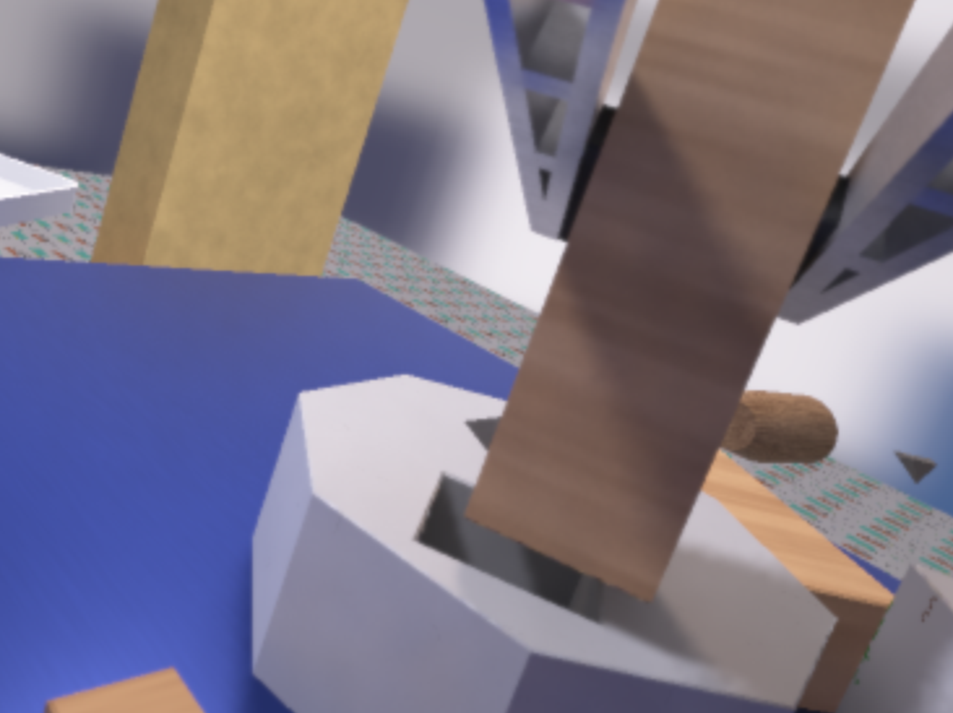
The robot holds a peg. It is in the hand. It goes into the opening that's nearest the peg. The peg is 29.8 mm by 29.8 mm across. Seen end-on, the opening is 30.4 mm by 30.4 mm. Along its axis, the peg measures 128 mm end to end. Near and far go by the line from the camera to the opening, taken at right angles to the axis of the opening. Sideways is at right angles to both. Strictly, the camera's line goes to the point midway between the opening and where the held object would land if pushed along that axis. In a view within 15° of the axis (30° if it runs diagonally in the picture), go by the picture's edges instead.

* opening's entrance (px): [513, 538]
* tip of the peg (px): [560, 522]
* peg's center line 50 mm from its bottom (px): [670, 250]
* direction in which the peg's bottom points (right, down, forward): [-0.29, 0.93, 0.20]
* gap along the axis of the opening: 6.9 mm
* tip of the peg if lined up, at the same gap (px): [526, 504]
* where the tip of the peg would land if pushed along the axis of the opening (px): [546, 557]
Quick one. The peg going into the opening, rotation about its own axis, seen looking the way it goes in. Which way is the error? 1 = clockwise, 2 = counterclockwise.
1
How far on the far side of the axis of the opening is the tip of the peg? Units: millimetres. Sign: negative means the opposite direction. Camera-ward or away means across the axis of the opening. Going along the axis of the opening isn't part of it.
-0.7
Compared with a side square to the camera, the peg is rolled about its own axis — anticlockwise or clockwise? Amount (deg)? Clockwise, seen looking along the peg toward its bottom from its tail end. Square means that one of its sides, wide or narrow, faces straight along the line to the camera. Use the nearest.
anticlockwise, 4°
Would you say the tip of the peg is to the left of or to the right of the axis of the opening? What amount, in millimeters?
right, 6.2 mm
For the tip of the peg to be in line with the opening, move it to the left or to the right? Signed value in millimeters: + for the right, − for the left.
-6.2
